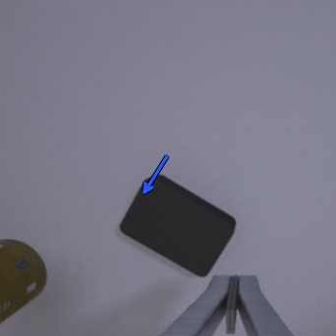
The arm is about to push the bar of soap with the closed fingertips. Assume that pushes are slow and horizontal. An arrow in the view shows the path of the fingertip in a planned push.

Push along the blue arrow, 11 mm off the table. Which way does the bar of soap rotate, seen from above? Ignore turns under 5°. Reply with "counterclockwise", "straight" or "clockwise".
counterclockwise
